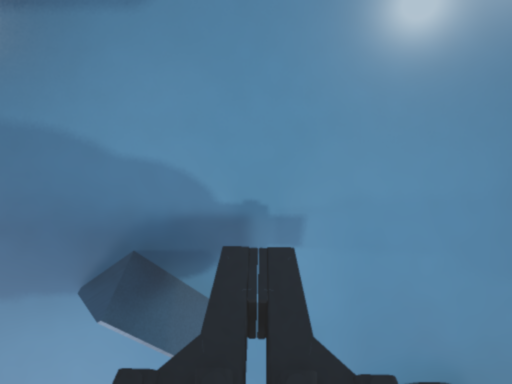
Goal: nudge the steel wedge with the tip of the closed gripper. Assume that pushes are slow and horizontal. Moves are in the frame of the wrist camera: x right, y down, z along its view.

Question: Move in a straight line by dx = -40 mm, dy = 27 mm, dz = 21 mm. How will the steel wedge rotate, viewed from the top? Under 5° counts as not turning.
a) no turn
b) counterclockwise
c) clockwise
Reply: a
